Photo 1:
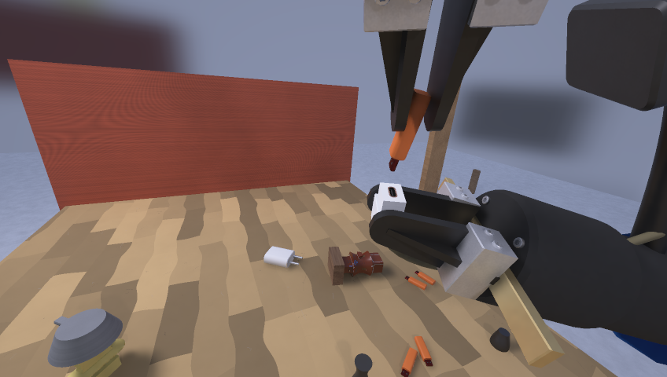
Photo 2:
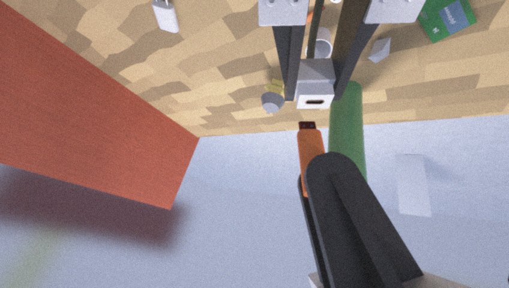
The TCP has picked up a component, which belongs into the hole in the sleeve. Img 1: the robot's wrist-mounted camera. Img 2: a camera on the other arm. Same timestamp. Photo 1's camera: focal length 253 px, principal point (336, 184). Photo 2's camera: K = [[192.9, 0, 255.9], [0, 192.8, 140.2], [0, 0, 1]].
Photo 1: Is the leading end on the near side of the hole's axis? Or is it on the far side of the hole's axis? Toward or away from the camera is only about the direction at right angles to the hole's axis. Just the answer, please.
far side
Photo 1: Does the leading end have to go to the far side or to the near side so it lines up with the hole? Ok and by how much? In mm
near side, 4.0 mm
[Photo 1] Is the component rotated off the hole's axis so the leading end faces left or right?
left
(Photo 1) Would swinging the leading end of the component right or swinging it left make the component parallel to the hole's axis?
right
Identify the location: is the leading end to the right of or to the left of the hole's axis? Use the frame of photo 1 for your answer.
left
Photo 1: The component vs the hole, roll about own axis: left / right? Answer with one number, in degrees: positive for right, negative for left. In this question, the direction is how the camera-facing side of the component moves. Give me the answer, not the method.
-2
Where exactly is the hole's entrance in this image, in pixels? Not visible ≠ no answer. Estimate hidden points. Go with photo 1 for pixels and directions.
(392, 191)
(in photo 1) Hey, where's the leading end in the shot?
(391, 167)
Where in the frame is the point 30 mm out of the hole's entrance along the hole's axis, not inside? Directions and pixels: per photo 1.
(404, 134)
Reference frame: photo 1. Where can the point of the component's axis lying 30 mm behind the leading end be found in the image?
(415, 108)
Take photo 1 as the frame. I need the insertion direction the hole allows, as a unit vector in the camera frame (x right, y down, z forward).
[-0.06, 0.85, 0.53]
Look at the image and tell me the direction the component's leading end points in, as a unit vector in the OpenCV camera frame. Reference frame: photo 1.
[-0.23, 0.82, 0.53]
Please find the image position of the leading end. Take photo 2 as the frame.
(306, 122)
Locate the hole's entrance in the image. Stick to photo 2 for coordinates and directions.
(314, 102)
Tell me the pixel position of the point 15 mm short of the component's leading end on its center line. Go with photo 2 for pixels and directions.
(310, 147)
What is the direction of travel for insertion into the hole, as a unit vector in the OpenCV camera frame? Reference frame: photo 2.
[0.04, -0.89, 0.45]
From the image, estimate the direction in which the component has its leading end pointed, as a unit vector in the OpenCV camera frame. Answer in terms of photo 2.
[0.04, -0.80, 0.60]
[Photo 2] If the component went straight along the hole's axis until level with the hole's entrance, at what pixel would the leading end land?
(305, 104)
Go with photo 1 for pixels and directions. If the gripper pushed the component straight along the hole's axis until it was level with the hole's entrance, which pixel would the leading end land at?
(387, 186)
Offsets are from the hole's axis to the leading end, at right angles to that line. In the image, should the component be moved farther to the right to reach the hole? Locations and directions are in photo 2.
Yes
